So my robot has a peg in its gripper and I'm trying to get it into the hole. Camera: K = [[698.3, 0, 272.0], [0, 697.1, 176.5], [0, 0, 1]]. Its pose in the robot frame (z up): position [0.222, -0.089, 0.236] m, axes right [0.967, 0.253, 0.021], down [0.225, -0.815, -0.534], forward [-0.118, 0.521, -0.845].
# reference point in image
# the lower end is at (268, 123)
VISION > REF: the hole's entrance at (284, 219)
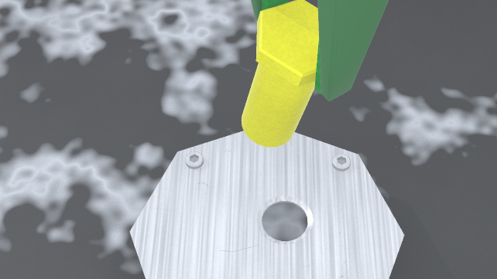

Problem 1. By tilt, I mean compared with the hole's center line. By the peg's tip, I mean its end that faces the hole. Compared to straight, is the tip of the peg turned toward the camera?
No
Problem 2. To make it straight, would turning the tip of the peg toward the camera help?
Yes
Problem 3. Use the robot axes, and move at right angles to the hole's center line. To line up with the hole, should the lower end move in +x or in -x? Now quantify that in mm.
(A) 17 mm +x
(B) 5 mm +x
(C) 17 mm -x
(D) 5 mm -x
B
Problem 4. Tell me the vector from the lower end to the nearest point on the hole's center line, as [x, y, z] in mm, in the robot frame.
[5.4, 6.5, 0.0]
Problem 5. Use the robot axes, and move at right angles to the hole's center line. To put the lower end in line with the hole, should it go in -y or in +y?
+y
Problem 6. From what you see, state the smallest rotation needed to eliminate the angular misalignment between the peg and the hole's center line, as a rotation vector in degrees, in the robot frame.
[-3, -11, 0]
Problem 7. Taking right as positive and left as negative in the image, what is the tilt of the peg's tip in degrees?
-11°
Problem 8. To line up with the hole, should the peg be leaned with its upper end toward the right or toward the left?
Its upper end should be leaned toward the left.
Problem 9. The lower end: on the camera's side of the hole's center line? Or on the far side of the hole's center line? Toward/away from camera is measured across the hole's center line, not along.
Camera's side
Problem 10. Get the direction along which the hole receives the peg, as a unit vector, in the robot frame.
[0.00, 0.00, -1.00]
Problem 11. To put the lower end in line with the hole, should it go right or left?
Right
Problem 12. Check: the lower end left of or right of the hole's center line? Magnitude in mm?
7 mm left
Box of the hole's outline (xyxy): [262, 199, 307, 239]
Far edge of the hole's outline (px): (285, 199)
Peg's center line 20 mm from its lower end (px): (284, 82)
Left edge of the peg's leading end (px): (241, 119)
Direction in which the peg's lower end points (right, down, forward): [-0.20, 0.44, 0.88]
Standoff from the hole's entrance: 64 mm
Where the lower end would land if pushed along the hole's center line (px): (265, 231)
